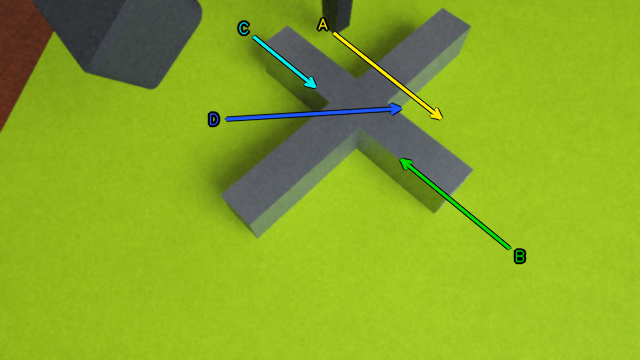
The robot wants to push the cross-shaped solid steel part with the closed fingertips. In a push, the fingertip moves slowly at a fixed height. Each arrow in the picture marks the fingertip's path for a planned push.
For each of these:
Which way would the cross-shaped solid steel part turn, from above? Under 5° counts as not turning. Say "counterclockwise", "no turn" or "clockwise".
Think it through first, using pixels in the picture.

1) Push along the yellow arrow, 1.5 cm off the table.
Center of mass: (356, 114)
Path: (334, 33) to (440, 117)
Looking along the push, its line passes 2.6 cm left of the center of mass.
Pushing on the left turns it clockwise.
Answer: clockwise
